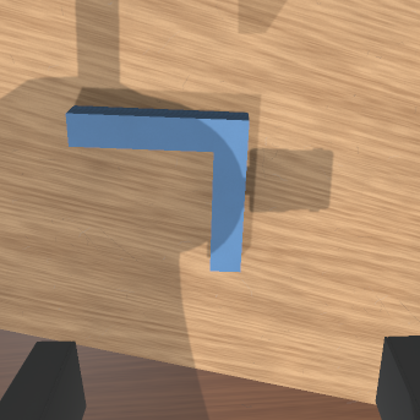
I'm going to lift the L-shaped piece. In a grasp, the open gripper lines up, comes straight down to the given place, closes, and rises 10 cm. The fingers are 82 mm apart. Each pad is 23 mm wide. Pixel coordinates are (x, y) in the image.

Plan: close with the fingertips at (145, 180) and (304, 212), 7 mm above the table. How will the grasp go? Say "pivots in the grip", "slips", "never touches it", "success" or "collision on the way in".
success
